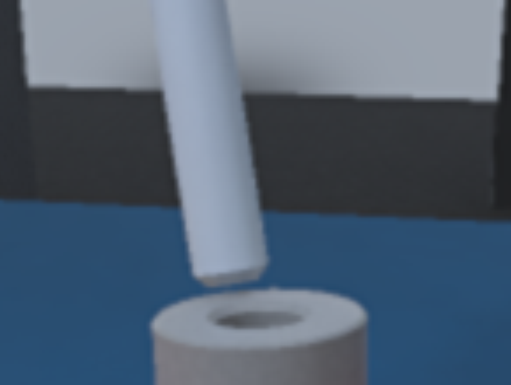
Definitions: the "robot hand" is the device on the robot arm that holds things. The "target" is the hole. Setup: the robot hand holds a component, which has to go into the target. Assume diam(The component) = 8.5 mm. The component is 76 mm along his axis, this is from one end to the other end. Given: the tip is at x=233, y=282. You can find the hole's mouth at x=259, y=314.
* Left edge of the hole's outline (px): x=214, y=316
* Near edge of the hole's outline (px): x=260, y=326
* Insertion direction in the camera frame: [0.04, 0.97, 0.24]
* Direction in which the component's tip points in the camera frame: [0.15, 0.99, 0.07]
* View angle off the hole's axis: 75 degrees
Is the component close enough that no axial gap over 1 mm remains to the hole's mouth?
Yes
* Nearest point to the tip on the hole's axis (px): x=259, y=307
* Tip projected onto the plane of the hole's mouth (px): x=233, y=288
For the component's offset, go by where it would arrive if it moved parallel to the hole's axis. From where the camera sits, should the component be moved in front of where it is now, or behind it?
in front
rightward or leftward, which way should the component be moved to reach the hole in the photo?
rightward
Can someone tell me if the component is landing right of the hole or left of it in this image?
It's landing left of it.
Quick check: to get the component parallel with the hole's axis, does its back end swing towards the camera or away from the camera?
Towards
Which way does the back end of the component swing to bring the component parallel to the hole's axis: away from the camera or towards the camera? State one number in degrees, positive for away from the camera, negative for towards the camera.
-10
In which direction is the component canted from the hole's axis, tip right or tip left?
Right
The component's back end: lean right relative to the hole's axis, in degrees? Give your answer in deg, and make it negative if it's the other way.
-6
